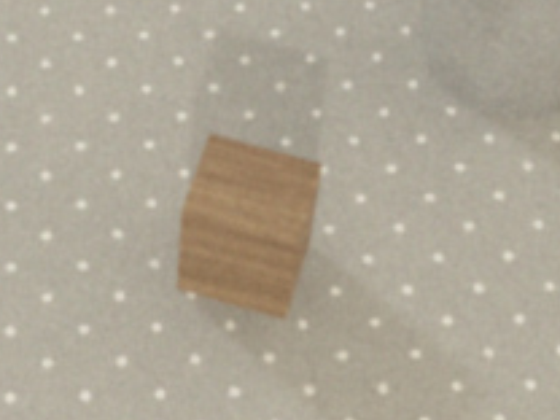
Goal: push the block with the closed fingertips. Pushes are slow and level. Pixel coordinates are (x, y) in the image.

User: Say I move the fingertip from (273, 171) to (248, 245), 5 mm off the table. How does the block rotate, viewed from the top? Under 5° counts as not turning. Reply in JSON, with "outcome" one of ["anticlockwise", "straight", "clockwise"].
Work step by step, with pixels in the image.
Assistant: In the image, it goes mostly down.
The center of mass is at (248, 227). Projected to the push's height, it's at (244, 258).
The push's line passes through the center of mass.
Pushing down, through the center of mass, slides it with almost no turn.
Answer: {"outcome": "straight"}
